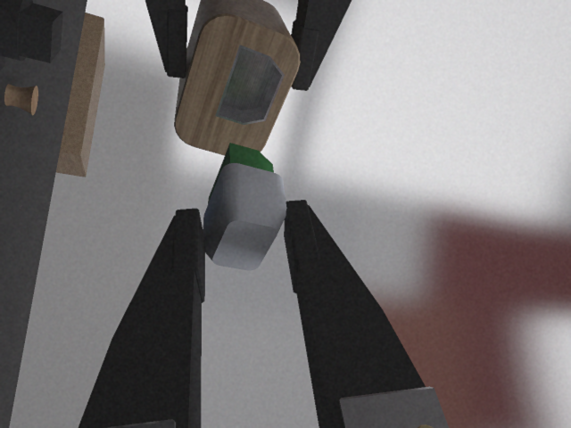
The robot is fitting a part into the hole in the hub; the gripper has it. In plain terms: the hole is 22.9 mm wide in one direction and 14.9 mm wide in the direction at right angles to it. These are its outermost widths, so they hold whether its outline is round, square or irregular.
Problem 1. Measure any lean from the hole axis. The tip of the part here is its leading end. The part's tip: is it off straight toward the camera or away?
Toward, by 6°.
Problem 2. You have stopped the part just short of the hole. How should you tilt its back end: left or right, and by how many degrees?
Right, 3°
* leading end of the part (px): (241, 177)
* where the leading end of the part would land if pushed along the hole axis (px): (237, 140)
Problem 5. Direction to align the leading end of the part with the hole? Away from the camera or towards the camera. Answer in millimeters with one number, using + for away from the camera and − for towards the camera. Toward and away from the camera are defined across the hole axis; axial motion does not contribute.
-17.2
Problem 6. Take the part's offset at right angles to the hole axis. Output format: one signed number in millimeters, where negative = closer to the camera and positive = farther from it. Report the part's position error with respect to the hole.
17.2
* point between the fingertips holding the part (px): (243, 222)
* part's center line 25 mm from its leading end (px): (243, 238)
